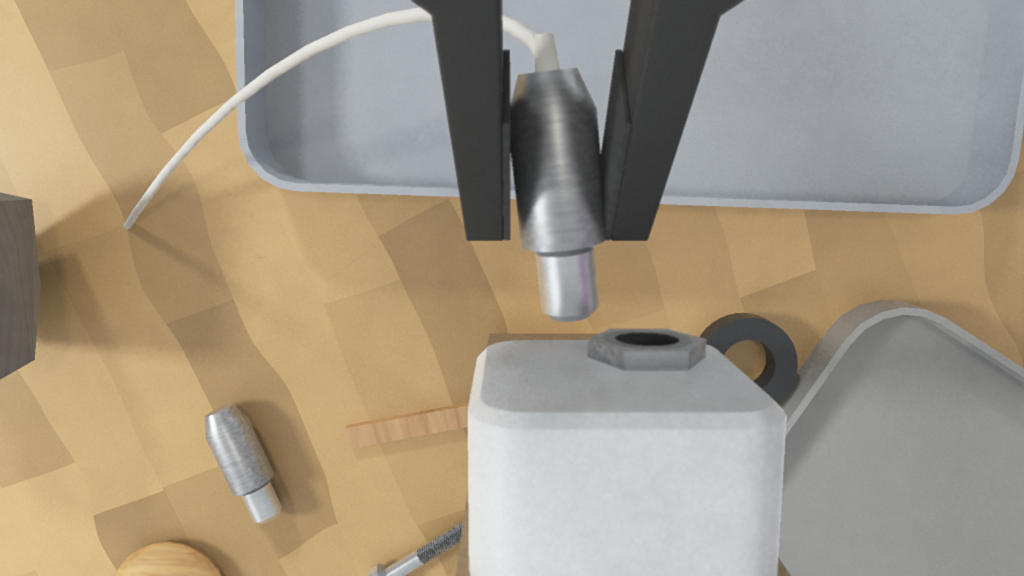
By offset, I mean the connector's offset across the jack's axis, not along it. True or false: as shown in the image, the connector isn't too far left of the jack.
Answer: False

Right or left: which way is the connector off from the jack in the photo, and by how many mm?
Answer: Left, 13.5 mm

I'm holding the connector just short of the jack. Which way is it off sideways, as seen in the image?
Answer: Left.

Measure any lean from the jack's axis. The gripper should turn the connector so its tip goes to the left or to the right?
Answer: So the tip goes to the left.

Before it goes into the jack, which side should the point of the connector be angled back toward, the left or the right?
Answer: It should be angled back toward the left.

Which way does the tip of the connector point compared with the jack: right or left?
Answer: Right

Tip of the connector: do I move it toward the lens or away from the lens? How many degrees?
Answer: Toward the lens, 7.0°

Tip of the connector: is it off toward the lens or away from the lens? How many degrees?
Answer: Away from the lens, 7.0°

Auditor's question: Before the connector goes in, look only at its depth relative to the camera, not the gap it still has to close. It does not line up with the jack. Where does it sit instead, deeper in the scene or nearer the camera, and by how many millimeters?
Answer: Deeper in the scene, 8.3 mm
